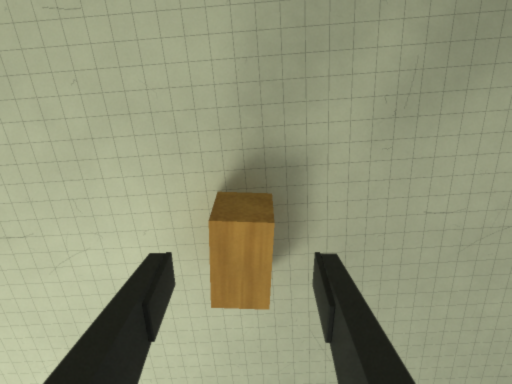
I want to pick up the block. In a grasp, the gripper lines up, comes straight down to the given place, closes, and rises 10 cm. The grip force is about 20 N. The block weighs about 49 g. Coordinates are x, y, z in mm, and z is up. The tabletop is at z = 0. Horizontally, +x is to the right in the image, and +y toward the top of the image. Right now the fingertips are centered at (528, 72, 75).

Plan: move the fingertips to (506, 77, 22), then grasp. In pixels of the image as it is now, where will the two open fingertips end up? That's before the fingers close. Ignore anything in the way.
(156, 206) and (262, 206)

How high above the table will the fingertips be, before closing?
22 mm

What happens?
A finger hits the block on the way in.

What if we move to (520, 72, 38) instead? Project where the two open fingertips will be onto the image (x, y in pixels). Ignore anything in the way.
(174, 227) and (287, 227)

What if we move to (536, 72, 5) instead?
(211, 202) and (308, 202)

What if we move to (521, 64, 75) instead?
(160, 282) and (296, 283)

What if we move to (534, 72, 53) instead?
(194, 242) and (317, 242)
